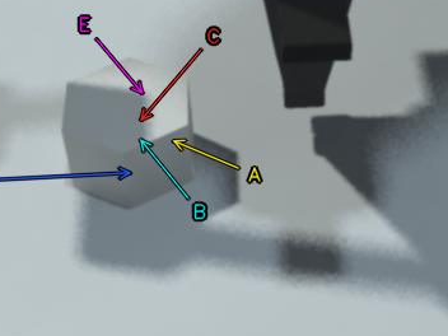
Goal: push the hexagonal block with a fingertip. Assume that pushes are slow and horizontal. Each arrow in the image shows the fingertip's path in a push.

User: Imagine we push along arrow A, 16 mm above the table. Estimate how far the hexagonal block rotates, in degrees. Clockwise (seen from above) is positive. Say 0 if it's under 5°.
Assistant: 0
